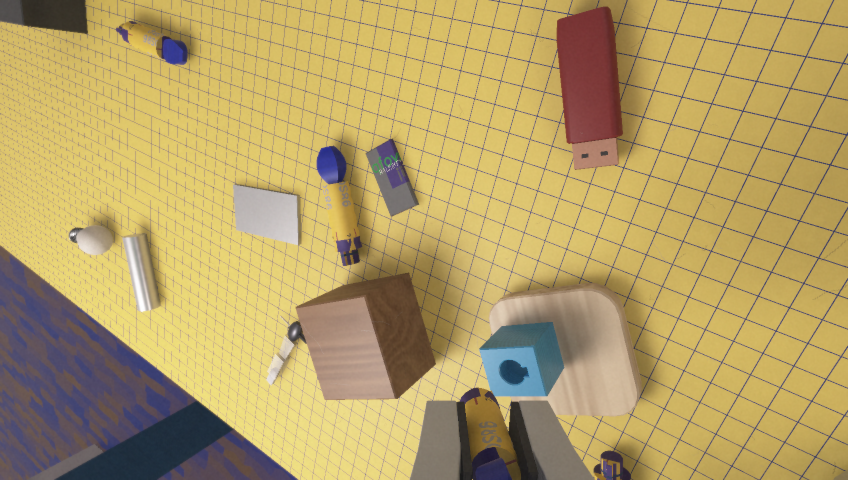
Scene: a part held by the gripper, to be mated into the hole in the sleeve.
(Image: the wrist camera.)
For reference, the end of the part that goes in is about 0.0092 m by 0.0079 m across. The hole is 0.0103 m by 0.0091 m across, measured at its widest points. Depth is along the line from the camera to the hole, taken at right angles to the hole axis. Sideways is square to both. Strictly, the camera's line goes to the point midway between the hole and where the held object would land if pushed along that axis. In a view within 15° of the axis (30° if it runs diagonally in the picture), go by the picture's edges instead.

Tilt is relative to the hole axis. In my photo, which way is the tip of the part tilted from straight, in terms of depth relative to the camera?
Away from the camera
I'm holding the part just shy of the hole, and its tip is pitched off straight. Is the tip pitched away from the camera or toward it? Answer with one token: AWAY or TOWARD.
AWAY
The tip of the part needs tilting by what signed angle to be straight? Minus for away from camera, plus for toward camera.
+24.8°
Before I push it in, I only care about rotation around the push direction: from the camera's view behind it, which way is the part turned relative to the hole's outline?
Counterclockwise
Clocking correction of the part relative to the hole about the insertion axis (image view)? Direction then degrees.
CW 7.6 deg
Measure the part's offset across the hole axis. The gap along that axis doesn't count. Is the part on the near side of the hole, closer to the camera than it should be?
Yes
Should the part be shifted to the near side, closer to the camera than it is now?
No
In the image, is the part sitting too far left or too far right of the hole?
Left
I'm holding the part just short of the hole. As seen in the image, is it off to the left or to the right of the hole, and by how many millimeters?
To the left, 3.1 mm
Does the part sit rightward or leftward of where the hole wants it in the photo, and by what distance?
Leftward, 3.1 mm
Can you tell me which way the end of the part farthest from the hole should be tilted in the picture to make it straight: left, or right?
Left
